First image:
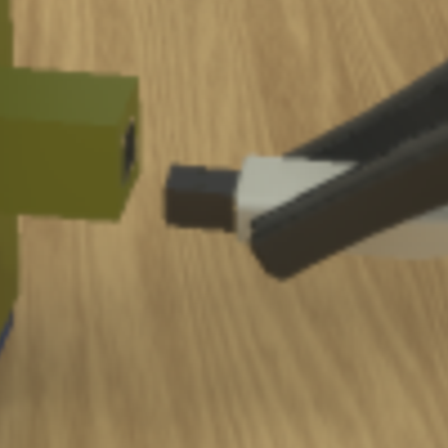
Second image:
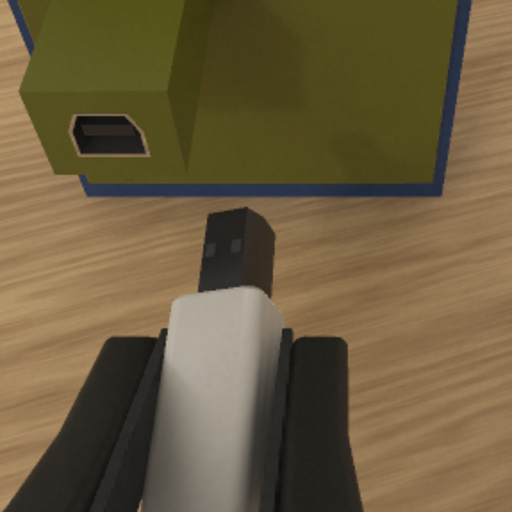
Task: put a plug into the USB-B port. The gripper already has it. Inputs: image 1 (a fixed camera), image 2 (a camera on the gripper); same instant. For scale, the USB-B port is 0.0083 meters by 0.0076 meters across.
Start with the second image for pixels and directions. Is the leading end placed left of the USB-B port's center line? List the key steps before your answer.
Leading end at x=238, y=223, USB-B port at x=107, y=135
Gap along the axis ≈ 3.0 mm
Pushed straight in, it lands at x=240, y=204
Its miss has a component of 142.1 px right
Scale that way ≈ 7.79 px/mm
Offset = 142.1 / 7.79 = 18.2 mm
Answer: No
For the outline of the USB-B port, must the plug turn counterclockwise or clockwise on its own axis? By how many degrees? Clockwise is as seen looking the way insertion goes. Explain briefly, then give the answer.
Across its leading end, its midline runs from x=210, y=227 to x=266, y=218
Matched to the USB-B port, that would run from x=208, y=223 to x=268, y=223
So it's rolled about 17° counterclockwise
Answer: 17 degrees clockwise
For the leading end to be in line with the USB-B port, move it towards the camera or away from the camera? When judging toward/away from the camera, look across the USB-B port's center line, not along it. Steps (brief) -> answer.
The second image: leading end at x=238, y=223, USB-B port at x=107, y=135
The first image: leading end at x=168, y=192, USB-B port at x=129, y=148
Let g be the gap along the axis, d the offset away from the second image's camera, and s the offset to the right in the second image
s ≈ 18.2 mm
In the second image it looks 7.8 mm out along the axis: 0.81 g + 0.59 d - 0.06 s = 7.8
In the first image it looks 6.4 mm across the axis (down is positive): 0.97 d - 0.24 s = 6.4
Solving: g = 2.9 mm, d = 11.1 mm
Answer: Towards
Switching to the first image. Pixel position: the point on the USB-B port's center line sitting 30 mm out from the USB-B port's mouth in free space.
x=318, y=163
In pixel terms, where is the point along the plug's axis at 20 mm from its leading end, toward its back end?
x=289, y=203
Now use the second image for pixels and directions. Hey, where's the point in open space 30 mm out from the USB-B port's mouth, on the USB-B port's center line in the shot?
x=45, y=379
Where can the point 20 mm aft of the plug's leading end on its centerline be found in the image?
x=223, y=372
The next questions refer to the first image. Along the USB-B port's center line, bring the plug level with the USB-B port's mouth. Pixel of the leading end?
x=150, y=190
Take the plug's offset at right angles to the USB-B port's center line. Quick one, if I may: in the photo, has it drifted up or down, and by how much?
Down, 6.3 mm
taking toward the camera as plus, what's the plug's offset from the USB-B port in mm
-20.4 mm
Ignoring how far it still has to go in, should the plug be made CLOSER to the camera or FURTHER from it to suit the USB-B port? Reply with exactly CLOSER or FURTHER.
CLOSER
